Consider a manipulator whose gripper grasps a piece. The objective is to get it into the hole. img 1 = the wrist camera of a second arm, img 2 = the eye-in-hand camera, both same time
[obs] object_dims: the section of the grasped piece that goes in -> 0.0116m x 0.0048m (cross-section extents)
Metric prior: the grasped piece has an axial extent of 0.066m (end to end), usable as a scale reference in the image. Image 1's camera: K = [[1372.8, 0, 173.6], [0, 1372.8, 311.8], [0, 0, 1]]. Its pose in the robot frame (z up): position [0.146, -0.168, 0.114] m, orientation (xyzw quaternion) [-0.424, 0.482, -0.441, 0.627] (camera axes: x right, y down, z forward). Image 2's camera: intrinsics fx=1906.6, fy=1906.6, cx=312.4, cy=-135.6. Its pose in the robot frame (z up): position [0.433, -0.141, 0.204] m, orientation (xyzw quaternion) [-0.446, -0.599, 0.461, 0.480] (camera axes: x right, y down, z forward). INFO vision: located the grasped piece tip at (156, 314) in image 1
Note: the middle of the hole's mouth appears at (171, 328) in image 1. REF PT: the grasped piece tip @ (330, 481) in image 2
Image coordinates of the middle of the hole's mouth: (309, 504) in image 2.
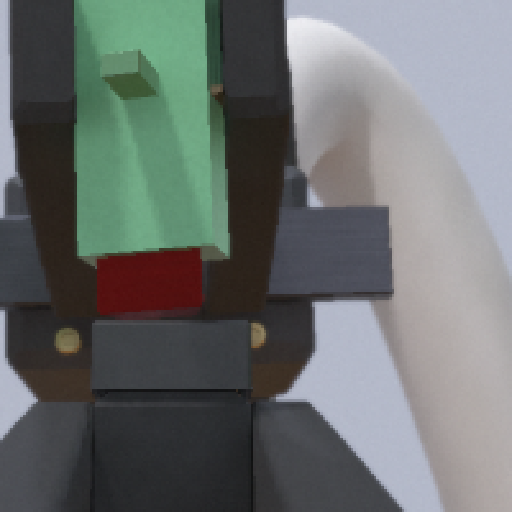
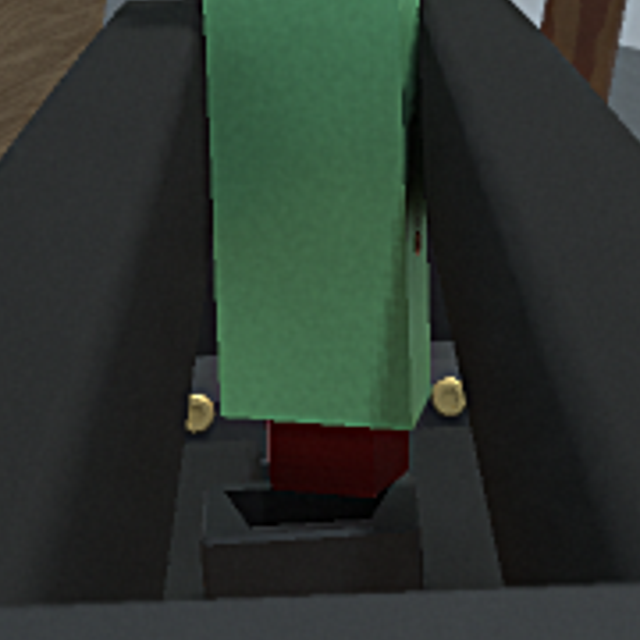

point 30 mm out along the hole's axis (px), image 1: (171, 66)
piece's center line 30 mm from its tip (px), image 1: (148, 49)
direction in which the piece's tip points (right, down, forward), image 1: [0.03, 0.98, -0.18]
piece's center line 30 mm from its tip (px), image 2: (316, 105)
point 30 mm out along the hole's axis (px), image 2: (283, 131)
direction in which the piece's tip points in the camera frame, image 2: [0.04, 0.99, 0.12]
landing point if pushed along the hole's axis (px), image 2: (331, 498)
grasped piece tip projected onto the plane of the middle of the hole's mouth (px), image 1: (156, 327)

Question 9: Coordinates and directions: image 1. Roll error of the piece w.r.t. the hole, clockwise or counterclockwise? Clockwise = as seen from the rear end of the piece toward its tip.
clockwise

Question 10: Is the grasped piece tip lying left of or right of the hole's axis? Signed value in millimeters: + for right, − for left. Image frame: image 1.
-2

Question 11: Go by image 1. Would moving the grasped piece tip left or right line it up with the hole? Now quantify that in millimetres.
right, 2 mm

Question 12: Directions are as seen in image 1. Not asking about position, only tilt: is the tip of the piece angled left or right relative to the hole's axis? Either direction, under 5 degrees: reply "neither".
neither

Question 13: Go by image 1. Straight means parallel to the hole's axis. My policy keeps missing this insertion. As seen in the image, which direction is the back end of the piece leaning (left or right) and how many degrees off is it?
Left, 2 degrees

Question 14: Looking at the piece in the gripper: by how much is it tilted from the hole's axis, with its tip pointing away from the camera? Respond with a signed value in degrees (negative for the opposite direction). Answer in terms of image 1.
+1
